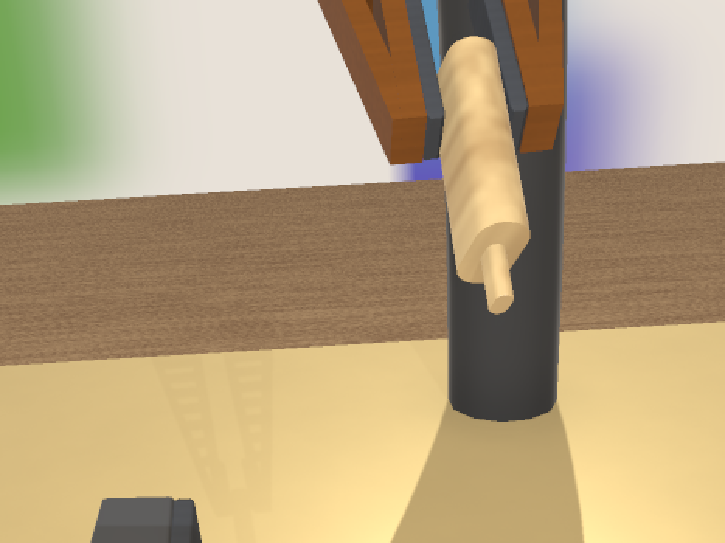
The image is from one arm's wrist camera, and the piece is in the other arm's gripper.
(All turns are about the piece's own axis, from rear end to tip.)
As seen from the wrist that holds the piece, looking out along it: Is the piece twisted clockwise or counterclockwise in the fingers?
counterclockwise
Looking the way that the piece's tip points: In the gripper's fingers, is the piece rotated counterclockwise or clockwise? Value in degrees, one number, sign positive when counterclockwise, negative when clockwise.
15.4
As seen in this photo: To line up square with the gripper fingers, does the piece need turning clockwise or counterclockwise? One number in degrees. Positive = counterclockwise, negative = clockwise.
15.4
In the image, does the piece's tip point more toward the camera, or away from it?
toward
